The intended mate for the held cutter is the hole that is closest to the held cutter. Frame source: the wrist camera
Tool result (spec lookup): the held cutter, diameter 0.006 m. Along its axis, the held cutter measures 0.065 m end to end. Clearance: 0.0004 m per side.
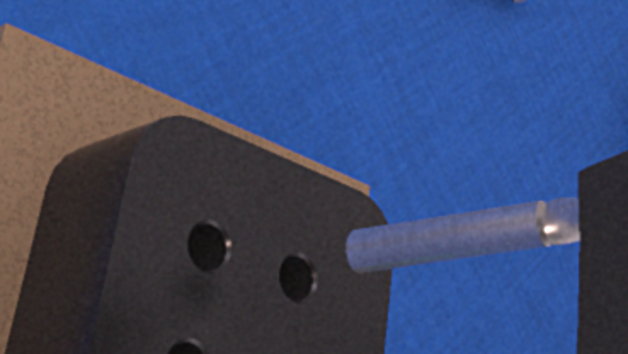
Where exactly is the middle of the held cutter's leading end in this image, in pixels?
(354, 252)
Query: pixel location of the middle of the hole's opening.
(298, 277)
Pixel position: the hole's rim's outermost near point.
(281, 281)
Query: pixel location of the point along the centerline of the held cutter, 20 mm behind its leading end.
(484, 232)
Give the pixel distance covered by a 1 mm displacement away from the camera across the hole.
5.0
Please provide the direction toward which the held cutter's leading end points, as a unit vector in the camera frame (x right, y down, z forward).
[-0.91, 0.19, 0.36]
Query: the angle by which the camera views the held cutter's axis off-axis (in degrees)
59.2
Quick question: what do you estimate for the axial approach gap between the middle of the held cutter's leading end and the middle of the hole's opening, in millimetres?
17
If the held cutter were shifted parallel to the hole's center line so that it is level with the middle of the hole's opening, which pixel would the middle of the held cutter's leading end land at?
(272, 270)
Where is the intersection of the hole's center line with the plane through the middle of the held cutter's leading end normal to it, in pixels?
(380, 260)
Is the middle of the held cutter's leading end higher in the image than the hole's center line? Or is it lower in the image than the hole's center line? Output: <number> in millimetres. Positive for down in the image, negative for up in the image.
-2
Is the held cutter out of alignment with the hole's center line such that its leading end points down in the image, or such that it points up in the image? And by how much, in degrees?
3.6° up
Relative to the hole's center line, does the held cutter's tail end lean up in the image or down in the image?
Down
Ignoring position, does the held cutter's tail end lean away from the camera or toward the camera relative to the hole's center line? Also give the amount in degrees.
13.4° away
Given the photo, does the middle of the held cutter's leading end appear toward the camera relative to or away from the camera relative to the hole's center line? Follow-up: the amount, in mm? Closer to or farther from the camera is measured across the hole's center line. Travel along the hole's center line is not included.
5 mm toward
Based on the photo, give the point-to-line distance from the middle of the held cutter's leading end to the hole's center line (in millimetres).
5
